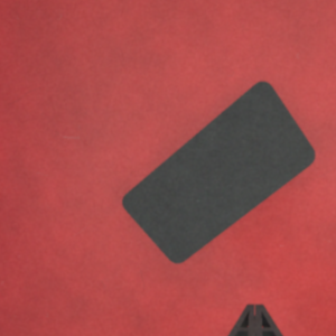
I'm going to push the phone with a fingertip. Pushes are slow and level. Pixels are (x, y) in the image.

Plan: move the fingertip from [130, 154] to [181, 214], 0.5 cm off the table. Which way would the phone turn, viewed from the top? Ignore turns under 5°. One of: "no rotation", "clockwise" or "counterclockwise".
counterclockwise
